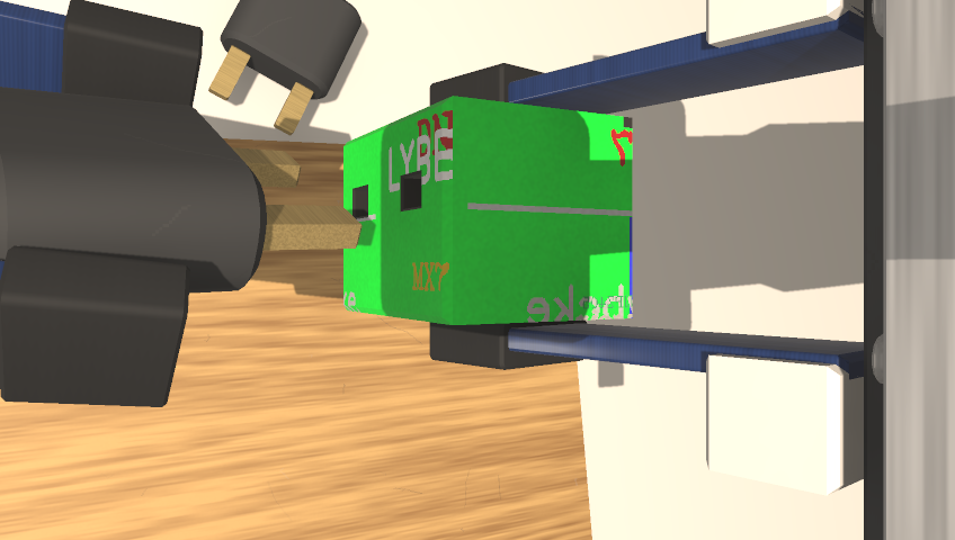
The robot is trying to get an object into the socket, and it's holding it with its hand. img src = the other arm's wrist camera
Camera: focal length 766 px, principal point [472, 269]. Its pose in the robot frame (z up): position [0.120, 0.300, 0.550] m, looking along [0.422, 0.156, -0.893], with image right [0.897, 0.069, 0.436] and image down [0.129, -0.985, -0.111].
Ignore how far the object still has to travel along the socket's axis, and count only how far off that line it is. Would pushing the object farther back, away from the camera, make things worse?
Yes
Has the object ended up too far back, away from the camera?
Yes
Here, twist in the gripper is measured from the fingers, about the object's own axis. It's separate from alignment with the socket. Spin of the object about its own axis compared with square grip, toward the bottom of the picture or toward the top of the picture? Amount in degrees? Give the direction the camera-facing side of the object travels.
23° up
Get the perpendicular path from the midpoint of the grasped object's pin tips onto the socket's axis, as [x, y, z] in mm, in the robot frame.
[0.1, -0.1, 2.1]
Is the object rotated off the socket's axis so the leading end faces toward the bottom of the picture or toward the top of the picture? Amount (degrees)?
1° up
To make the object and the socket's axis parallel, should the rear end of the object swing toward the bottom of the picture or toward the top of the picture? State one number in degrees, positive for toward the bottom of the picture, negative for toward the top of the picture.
-1
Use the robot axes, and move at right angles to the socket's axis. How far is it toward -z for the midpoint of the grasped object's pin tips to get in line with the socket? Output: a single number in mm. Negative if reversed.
-2.1
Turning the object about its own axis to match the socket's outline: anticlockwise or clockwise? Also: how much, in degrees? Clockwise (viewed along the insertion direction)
29° anticlockwise
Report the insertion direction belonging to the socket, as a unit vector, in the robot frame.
[0.99, 0.14, -0.04]
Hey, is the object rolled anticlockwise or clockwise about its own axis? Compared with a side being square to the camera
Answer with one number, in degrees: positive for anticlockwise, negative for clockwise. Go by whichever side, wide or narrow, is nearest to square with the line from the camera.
-24
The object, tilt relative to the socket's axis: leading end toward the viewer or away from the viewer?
away
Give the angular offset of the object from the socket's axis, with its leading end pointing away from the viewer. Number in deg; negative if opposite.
10
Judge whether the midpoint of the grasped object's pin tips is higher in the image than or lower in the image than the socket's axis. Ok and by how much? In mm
0.3 mm lower
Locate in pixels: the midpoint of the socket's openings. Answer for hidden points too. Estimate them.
[383, 197]
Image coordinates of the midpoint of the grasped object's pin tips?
[320, 196]
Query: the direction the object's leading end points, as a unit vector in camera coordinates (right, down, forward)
[0.78, -0.03, 0.63]
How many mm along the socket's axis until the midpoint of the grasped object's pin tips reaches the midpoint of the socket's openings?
10.0 mm
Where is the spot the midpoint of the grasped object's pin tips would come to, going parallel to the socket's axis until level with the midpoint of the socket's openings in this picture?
[378, 199]
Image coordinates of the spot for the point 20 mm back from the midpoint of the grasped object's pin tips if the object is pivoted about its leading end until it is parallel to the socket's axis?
[189, 190]
